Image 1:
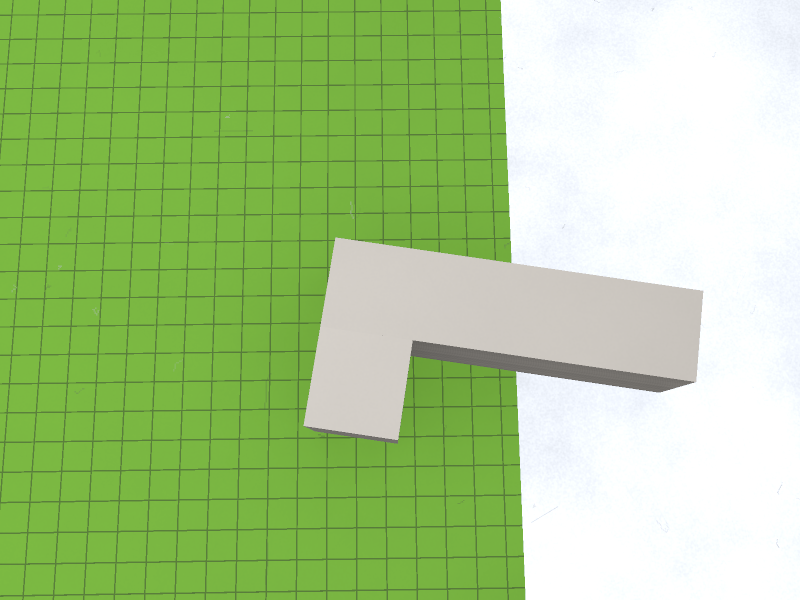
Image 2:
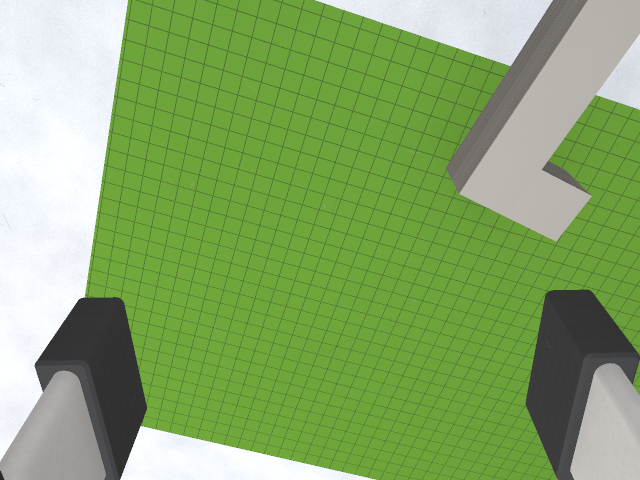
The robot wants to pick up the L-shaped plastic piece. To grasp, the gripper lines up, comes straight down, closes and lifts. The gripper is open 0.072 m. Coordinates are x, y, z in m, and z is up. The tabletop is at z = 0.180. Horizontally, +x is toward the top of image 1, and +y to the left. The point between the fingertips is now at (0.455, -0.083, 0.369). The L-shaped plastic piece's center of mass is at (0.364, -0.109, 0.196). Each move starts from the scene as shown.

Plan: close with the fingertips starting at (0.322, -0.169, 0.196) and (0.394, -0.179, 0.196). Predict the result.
It's held firmly, and lifts cleanly.

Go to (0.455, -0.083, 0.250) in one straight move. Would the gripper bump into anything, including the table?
No.

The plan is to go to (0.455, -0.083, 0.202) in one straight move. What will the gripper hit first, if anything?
Nothing

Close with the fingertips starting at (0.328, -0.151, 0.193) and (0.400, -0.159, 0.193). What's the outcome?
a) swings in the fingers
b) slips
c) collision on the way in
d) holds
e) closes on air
d

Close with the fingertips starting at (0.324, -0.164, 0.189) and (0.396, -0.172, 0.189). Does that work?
Yes

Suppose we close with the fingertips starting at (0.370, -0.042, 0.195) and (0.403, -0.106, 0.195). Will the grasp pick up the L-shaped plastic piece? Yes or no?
No

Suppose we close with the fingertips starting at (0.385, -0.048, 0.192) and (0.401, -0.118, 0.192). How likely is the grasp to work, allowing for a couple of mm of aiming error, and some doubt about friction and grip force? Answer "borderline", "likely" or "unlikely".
unlikely

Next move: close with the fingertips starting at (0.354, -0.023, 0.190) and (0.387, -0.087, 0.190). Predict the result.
A finger hits the L-shaped plastic piece on the way in.

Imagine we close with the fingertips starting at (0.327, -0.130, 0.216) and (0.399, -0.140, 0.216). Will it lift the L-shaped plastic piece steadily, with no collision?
No.

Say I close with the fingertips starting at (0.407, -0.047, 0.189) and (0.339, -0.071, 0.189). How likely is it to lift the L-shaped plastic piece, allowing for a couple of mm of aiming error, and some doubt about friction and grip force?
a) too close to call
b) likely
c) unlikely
c

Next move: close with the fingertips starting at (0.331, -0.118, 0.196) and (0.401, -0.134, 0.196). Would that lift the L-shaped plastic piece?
Yes.

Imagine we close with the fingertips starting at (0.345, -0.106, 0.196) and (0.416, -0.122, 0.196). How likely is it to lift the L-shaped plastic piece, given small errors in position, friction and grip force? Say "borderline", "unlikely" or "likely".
likely

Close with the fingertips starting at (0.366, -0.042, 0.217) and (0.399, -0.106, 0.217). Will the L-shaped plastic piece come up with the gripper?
No.
